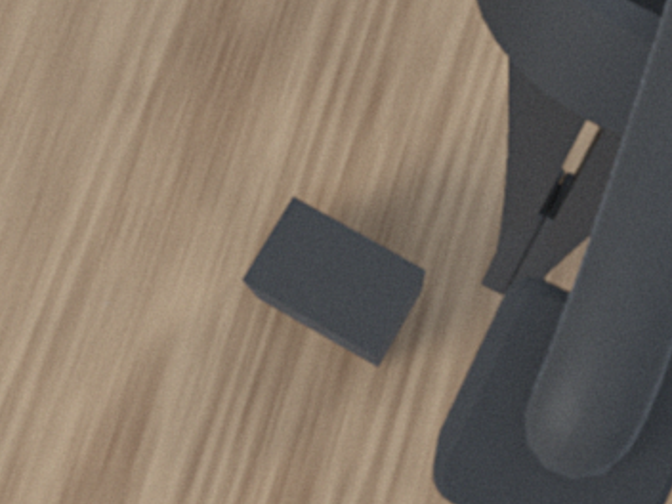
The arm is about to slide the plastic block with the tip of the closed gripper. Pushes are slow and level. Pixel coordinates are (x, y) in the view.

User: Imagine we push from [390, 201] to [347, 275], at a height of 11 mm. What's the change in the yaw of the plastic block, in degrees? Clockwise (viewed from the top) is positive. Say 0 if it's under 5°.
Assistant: 0
